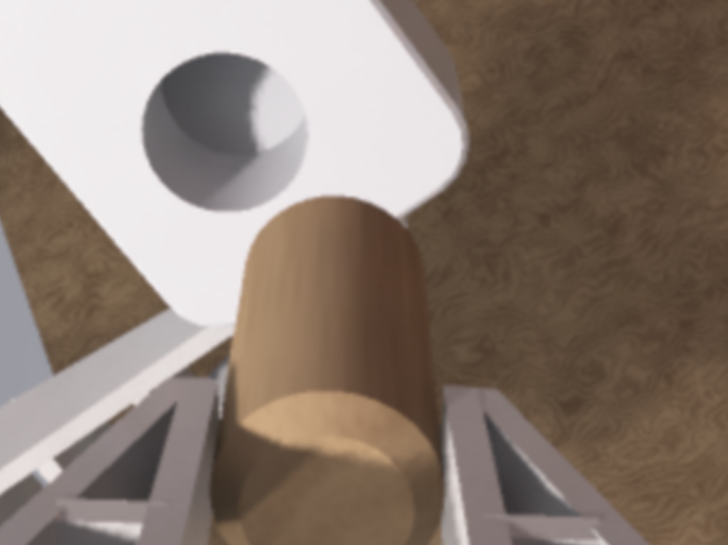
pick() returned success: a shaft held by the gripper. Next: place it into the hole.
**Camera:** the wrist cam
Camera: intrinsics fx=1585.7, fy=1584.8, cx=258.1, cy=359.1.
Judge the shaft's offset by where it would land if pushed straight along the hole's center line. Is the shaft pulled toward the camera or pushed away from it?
pushed
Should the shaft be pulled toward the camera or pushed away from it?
pulled
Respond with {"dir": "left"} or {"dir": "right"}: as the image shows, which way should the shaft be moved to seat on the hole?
{"dir": "left"}
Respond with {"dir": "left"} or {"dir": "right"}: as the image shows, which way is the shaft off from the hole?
{"dir": "right"}
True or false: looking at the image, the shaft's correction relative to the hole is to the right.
False
